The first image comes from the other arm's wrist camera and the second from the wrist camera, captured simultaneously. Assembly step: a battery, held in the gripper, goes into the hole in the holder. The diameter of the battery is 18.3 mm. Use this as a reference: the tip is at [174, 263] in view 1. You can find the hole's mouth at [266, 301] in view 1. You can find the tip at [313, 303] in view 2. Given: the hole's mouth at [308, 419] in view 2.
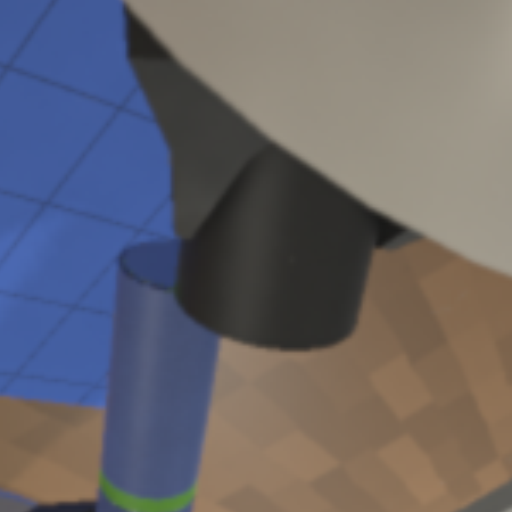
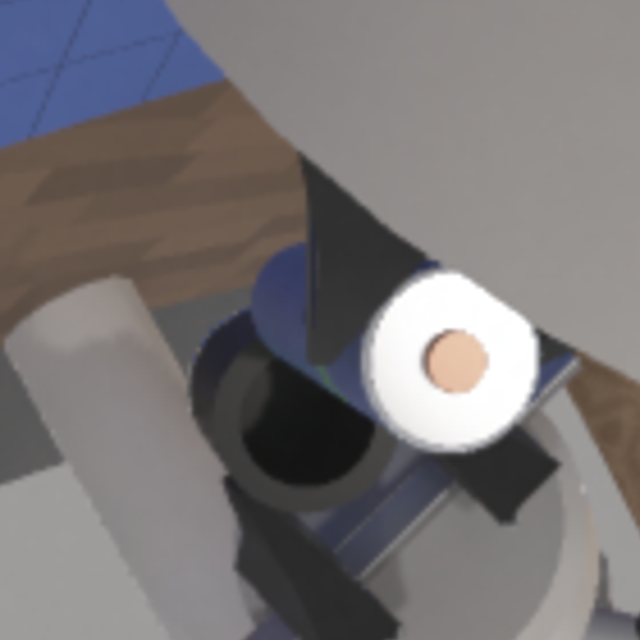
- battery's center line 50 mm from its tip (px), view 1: [145, 501]
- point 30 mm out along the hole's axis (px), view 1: [237, 456]
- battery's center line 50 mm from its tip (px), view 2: [410, 342]
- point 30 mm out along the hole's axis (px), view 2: [357, 460]
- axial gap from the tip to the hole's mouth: 0.0 cm
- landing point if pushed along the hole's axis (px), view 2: [312, 303]
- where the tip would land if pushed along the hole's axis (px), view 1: [174, 262]
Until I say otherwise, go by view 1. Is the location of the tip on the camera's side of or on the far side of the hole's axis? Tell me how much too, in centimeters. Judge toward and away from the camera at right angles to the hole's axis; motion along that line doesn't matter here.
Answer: far side, 0.8 cm
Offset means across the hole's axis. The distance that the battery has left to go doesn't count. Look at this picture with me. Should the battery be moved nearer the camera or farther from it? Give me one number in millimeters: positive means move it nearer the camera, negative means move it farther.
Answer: +8 mm
